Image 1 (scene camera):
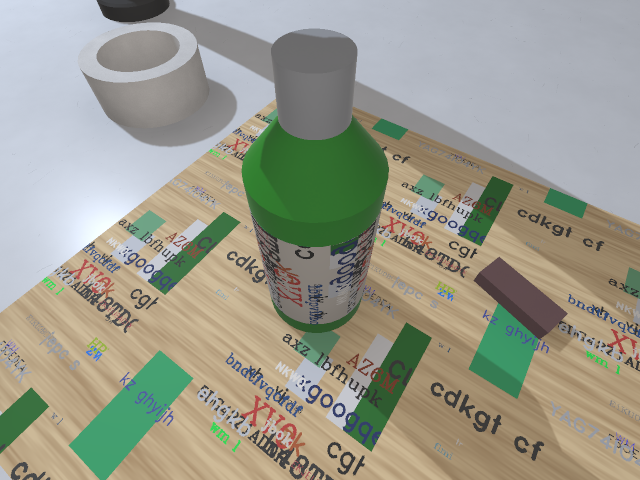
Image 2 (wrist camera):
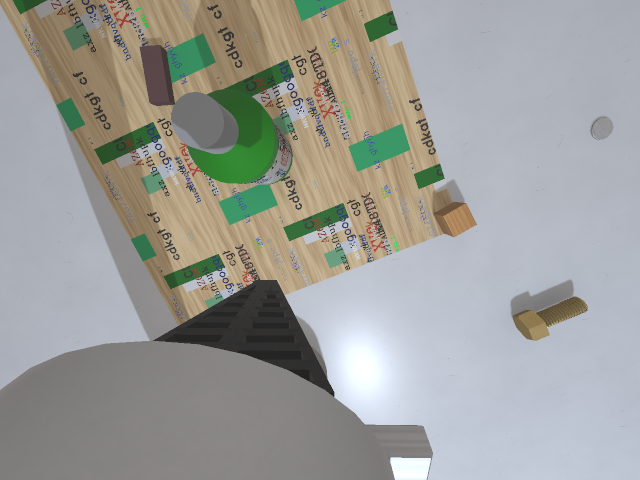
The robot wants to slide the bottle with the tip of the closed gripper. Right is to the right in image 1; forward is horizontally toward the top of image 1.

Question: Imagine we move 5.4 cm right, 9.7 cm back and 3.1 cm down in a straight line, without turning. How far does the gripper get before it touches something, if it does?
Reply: All the way
